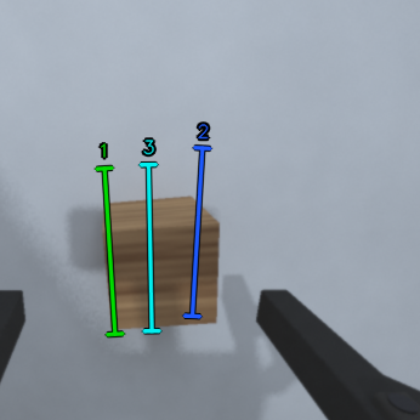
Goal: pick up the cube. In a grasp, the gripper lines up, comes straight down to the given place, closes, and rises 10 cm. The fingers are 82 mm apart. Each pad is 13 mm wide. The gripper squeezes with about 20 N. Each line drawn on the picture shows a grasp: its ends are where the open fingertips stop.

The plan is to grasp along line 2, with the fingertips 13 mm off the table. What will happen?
It's held firmly, and lifts cleanly.
